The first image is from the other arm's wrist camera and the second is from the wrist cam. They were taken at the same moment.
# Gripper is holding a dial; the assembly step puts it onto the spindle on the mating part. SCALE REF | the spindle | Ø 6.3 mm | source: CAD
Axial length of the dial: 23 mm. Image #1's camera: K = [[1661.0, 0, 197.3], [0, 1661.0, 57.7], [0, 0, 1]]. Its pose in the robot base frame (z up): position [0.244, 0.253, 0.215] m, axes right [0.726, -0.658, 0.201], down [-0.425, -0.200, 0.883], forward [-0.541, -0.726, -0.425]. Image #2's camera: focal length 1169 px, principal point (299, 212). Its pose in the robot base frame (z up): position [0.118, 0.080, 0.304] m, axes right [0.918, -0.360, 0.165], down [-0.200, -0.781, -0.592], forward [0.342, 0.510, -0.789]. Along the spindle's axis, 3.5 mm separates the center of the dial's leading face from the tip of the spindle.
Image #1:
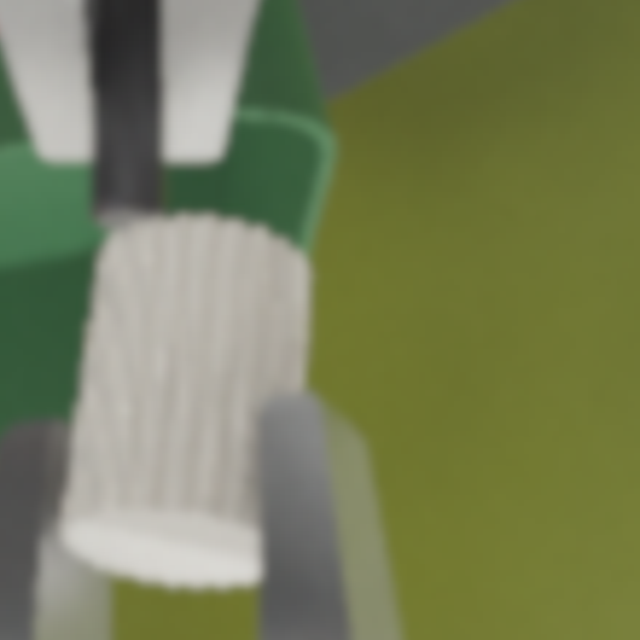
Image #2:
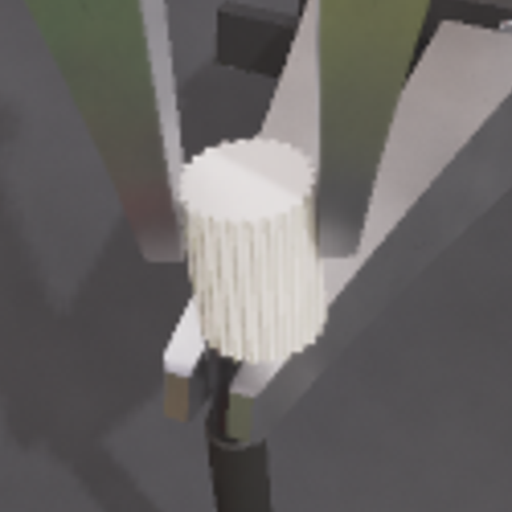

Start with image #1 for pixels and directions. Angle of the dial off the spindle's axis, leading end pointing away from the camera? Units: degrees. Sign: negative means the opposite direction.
7

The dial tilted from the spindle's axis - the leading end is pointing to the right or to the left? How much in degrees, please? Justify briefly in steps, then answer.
Leading end at (205, 266)
20 mm back along its center line: (179, 506)
If it were straight, that would be at (206, 516)
The difference has a component of 27.1 px to the left
At about 13.3 px/mm, that's 27.1 / 13.3 = 2.0 mm
Its back end leans asin(2.0 / 20) = 6° that way, so its leading end points to the right
Answer: Right, 6 degrees
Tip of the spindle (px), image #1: (126, 221)
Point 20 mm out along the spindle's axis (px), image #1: (121, 467)
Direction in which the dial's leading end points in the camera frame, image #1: [0.10, -0.82, 0.56]
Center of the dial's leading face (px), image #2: (262, 317)
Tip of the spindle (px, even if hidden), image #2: (222, 314)
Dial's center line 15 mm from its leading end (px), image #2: (252, 231)
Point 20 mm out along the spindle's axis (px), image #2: (212, 217)
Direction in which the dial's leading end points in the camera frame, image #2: [0.06, 0.77, 0.63]
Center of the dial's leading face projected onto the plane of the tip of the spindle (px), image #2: (263, 332)
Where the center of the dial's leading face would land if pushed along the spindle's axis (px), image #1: (205, 225)
